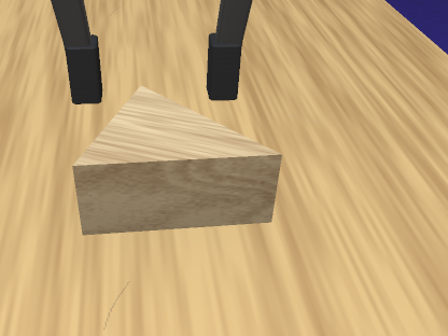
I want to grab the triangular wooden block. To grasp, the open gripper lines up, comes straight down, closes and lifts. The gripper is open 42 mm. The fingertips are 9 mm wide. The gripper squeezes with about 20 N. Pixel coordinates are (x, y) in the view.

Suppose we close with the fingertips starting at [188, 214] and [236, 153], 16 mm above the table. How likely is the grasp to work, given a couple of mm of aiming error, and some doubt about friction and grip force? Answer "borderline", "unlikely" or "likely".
likely
